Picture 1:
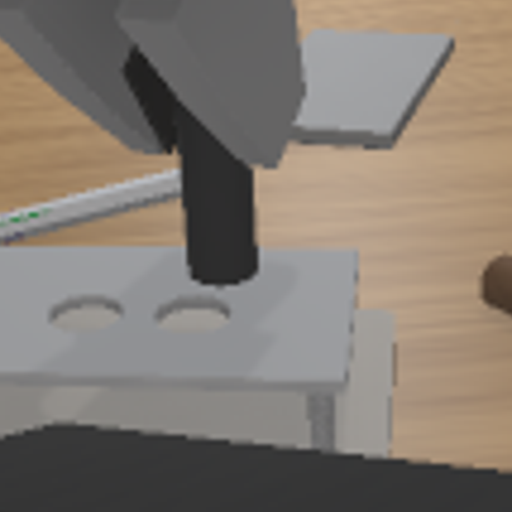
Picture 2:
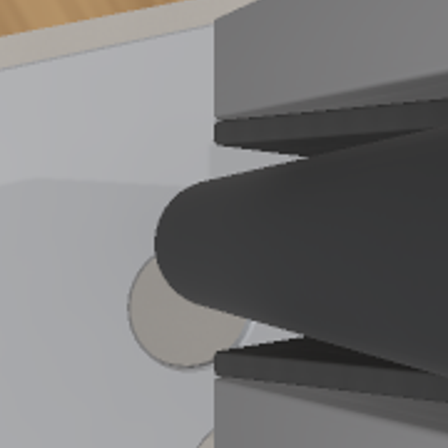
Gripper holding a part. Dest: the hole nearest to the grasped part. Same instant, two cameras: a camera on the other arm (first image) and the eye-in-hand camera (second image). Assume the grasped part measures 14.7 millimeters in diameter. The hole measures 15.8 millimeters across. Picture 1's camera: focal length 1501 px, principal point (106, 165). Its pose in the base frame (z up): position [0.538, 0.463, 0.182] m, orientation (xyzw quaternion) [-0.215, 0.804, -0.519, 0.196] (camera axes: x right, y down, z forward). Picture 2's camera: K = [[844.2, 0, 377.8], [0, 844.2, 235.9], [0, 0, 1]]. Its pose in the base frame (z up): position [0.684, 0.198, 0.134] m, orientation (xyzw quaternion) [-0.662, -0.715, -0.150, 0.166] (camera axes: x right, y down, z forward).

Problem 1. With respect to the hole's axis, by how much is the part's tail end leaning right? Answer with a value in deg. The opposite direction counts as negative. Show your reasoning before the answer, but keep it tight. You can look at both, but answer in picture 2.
Tip at (219, 243)
30 mm back along its center line: (319, 246)
If it were straight, that would be at (316, 245)
The difference has a component of 2.4 px right
At about 11.33 px/mm, that's 2.4 / 11.33 = 0.2 mm
Its tail end leans asin(0.2 / 30) = 0° that way
Answer: 0
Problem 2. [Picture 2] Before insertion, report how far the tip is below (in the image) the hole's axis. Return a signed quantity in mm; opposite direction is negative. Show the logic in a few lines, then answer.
Tip at (219, 243), hole at (195, 306)
Gap along the axis ≈ 11.9 mm
Pushed straight in, it lands at (194, 243)
Its miss has a component of 62.6 px up in the image
Scale that way ≈ 7.89 px/mm
Offset = 62.6 / 7.89 = 7.9 mm
Answer: -7.9
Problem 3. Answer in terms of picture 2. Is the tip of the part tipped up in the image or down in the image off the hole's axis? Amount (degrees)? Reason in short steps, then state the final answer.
Tip at (219, 243)
30 mm back along its center line: (319, 246)
If it were straight, that would be at (316, 245)
The difference has a component of 1.5 px down in the image
At about 12.17 px/mm, that's 1.5 / 12.17 = 0.1 mm
Its tail end leans asin(0.1 / 30) = 0° that way
Answer: 0°
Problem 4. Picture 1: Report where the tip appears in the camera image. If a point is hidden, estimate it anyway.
(223, 269)
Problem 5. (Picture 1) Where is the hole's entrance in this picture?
(192, 314)
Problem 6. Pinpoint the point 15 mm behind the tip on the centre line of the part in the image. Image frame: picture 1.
(218, 203)
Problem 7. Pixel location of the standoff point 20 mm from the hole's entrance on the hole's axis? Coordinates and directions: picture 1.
(186, 229)
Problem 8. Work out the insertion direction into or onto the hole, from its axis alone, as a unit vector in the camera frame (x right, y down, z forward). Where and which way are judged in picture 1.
[0.09, 0.92, 0.38]
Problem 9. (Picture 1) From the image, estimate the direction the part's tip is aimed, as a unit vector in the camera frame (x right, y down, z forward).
[0.10, 0.92, 0.39]
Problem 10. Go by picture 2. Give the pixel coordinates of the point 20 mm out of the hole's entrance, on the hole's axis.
(240, 319)
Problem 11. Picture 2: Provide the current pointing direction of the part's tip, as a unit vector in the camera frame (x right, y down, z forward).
[-0.44, 0.00, 0.90]
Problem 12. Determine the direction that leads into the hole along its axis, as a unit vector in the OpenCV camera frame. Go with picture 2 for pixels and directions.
[-0.44, 0.00, 0.90]
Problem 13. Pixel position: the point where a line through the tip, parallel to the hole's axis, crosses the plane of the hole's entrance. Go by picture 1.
(226, 320)
